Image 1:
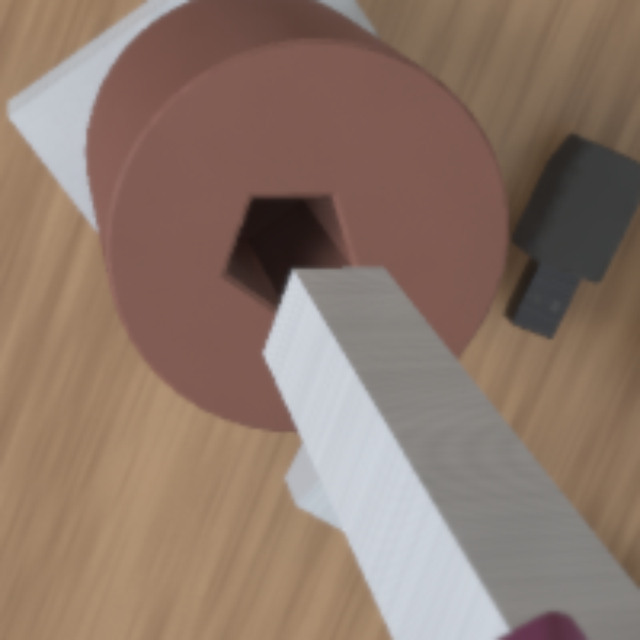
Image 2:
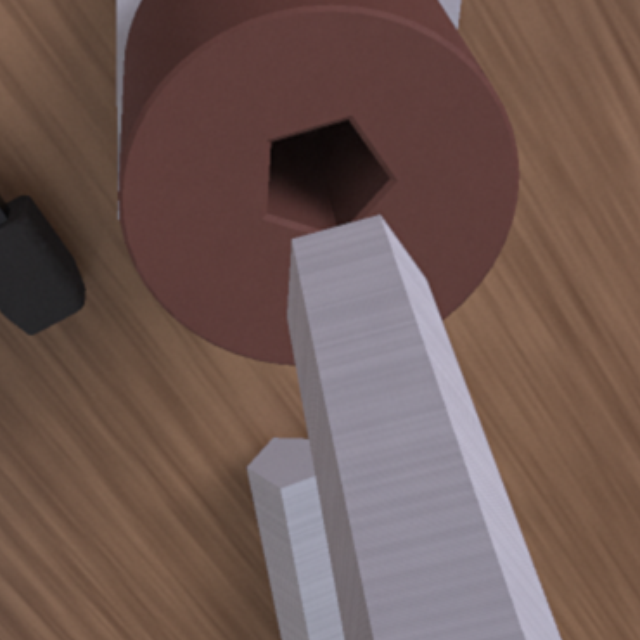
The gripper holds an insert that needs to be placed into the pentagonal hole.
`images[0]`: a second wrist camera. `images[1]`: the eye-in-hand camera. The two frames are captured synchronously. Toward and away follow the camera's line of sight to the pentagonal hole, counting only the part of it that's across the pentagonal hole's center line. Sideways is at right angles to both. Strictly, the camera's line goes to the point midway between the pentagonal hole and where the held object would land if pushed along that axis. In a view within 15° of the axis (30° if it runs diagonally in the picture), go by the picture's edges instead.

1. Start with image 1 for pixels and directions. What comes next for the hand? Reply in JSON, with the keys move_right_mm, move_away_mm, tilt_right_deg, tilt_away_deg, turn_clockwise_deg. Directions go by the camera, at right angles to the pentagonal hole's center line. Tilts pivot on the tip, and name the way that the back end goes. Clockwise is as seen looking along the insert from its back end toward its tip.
{"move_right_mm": 0.2, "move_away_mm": -0.1, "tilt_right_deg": 0, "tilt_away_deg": 0, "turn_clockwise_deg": 0}
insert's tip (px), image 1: (336, 328)
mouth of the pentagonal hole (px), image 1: (291, 251)
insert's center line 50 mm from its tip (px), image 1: (483, 568)
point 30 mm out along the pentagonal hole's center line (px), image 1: (344, 339)
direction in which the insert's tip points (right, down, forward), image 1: [-0.13, -0.20, 0.97]
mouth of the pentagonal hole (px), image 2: (323, 180)
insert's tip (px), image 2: (350, 279)
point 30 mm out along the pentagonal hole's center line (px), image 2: (355, 296)
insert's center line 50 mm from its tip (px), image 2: (435, 589)
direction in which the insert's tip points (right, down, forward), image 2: [0.02, -0.46, 0.89]
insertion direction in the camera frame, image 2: [0.02, -0.46, 0.89]
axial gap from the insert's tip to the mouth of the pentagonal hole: 2.63 cm
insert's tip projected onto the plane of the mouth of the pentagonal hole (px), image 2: (323, 179)
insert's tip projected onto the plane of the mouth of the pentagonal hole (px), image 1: (290, 253)
